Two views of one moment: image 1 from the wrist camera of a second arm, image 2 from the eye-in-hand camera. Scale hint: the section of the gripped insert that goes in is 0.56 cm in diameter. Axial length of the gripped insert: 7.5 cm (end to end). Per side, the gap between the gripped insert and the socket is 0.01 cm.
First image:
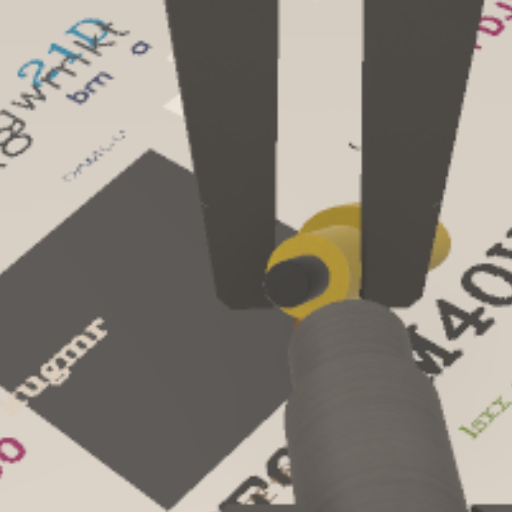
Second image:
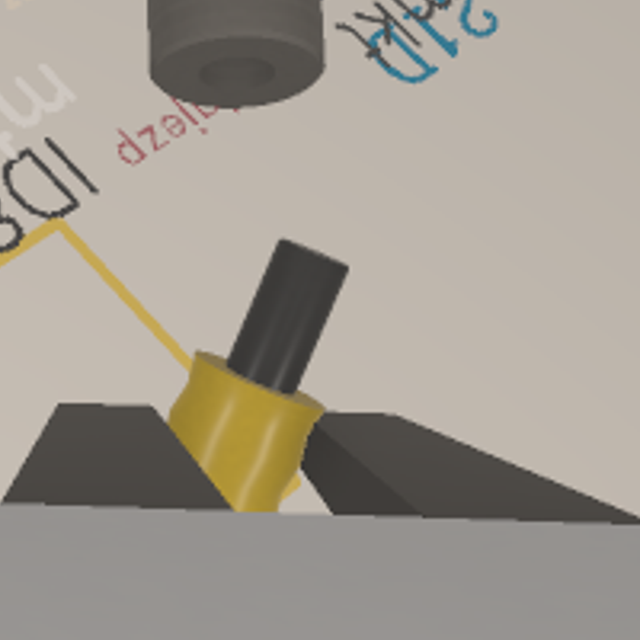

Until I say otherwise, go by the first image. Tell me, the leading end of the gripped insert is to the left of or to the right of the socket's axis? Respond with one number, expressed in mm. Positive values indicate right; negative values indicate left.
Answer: -6

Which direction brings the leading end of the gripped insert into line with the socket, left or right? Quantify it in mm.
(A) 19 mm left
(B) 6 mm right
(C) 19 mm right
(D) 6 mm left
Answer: B

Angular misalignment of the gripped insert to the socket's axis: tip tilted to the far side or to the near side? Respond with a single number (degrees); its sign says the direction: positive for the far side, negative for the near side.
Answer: -32

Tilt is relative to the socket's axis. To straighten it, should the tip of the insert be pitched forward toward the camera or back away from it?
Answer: The tip should be pitched back away from the camera.

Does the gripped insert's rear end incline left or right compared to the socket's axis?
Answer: Right
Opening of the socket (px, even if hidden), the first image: [348, 346]
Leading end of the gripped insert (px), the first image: [286, 284]
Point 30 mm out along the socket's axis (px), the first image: [320, 202]
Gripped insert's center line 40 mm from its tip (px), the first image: [357, 258]
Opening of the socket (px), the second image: [236, 73]
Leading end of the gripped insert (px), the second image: [314, 252]
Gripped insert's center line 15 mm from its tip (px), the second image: [235, 434]
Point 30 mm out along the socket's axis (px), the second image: [252, 454]
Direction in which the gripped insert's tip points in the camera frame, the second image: [0.38, -0.92, -0.09]
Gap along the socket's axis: 14 mm
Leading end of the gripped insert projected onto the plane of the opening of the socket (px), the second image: [305, 83]
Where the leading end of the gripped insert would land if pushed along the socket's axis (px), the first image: [297, 356]

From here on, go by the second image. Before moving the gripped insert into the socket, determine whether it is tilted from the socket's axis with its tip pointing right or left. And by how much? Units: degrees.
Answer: Right, 26°

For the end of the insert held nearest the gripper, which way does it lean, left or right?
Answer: left

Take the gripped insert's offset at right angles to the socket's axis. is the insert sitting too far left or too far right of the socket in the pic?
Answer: too far right

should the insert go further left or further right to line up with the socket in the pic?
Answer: further left
